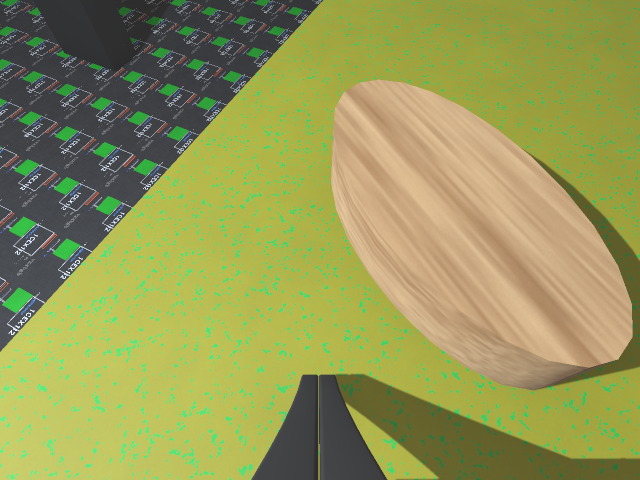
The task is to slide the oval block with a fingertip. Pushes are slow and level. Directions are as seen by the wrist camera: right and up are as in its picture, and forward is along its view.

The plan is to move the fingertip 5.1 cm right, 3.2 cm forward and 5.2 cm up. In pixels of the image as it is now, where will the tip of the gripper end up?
(423, 251)

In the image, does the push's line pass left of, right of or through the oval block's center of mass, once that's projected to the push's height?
Through it

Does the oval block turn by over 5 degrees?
No

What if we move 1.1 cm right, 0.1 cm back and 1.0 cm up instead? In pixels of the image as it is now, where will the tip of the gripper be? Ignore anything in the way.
(346, 355)

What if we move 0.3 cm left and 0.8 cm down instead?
(310, 400)

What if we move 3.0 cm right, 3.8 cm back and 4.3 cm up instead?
(415, 284)
